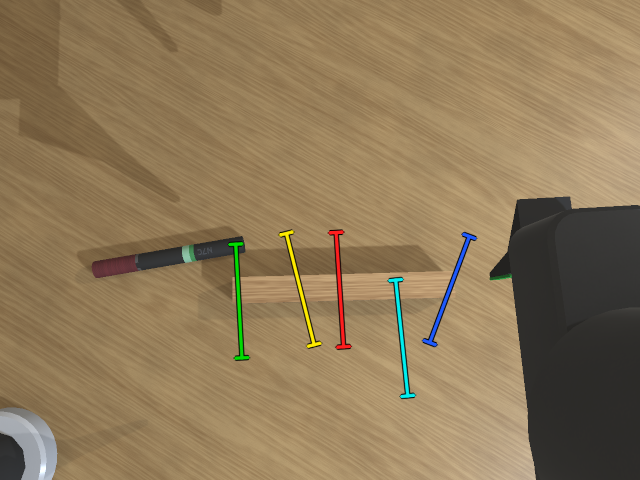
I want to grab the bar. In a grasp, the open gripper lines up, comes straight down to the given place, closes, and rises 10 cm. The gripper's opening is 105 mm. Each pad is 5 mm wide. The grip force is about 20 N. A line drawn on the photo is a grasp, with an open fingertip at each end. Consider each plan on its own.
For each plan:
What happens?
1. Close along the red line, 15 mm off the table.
It's held firmly, and lifts cleanly.
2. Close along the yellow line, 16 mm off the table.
It's held firmly, and lifts cleanly.
